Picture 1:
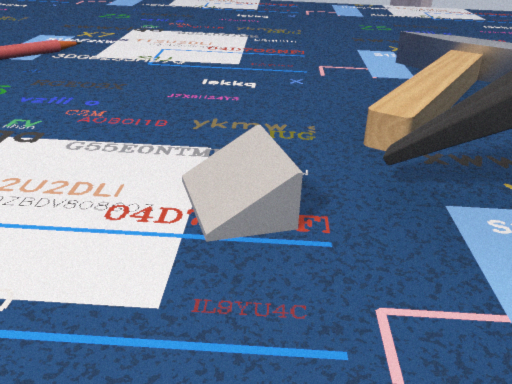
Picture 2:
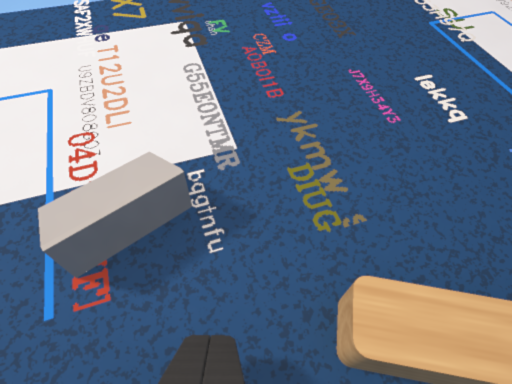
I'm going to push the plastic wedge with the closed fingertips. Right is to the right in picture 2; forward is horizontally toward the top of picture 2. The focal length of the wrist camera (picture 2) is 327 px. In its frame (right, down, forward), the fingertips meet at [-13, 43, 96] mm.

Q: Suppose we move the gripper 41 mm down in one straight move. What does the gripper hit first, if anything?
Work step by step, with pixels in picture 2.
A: Path of the gripper's tip: [210, 340] to [219, 359]
Height above the table: 14 mm to -26 mm
After 13 mm, a finger hits the table at [212, 352].
Answer: The table
